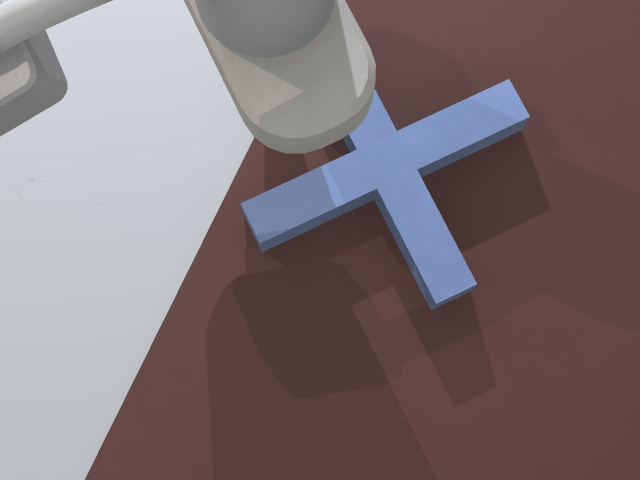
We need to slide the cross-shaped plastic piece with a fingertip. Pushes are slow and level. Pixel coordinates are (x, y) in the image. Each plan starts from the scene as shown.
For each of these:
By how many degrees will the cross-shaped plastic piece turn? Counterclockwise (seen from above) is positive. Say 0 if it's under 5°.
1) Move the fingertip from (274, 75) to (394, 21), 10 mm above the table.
-33
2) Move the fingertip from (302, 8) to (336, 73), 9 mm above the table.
0
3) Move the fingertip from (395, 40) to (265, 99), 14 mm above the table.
35
